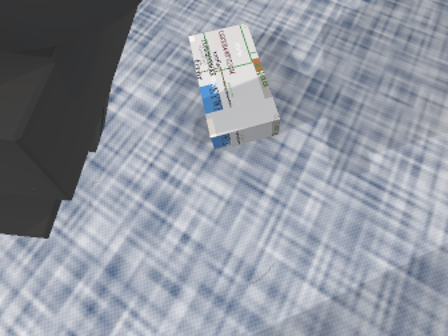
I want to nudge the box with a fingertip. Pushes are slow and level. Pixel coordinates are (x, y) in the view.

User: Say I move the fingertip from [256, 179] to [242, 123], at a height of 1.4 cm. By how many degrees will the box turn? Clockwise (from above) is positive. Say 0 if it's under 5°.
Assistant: 0
